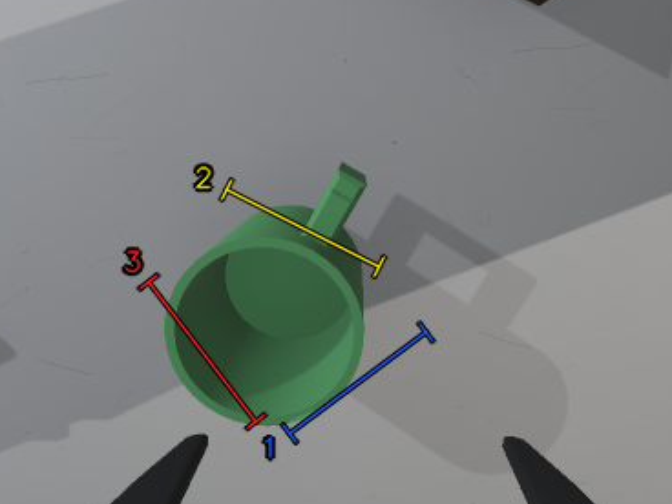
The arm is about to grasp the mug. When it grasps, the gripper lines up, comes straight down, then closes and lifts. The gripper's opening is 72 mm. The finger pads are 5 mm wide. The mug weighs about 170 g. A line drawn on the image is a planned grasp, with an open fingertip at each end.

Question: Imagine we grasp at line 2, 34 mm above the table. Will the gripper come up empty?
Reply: No.
